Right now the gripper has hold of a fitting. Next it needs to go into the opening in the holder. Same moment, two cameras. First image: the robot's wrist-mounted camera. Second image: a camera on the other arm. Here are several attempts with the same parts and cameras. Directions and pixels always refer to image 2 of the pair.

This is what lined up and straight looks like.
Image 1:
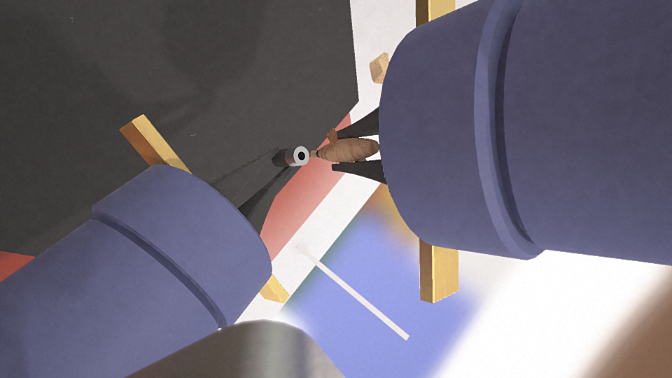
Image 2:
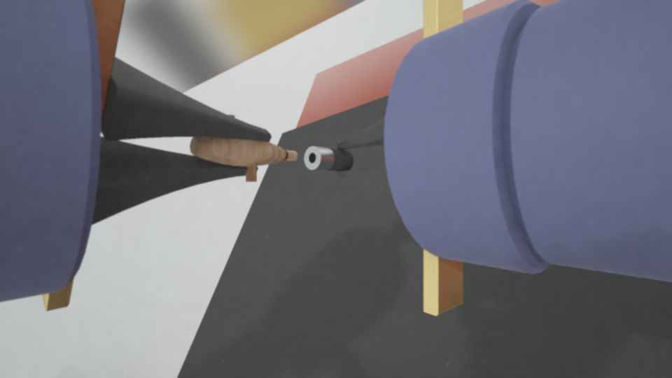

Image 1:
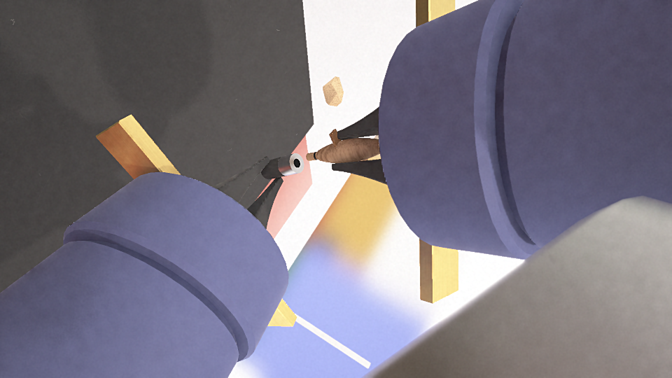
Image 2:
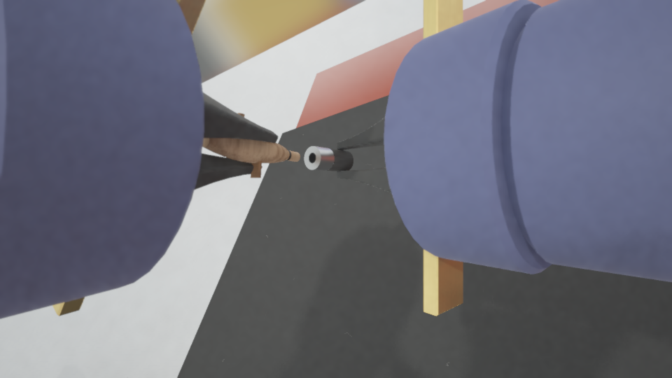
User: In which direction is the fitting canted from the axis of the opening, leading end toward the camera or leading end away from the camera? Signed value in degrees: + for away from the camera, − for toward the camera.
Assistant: +1
